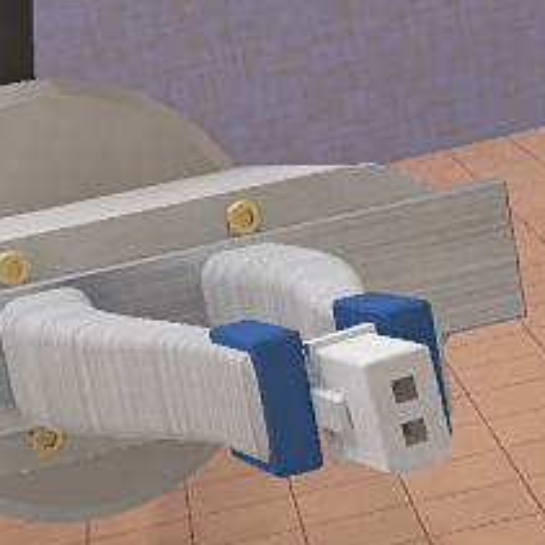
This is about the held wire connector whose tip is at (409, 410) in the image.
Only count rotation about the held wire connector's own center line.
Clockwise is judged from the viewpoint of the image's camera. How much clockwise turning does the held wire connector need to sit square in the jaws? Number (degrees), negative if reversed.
4

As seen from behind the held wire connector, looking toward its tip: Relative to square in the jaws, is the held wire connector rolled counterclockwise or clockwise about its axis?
Clockwise

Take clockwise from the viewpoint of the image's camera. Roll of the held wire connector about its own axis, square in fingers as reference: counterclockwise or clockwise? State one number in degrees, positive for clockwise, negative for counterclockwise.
-4

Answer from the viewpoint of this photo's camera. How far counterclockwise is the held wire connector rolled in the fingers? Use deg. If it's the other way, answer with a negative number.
4
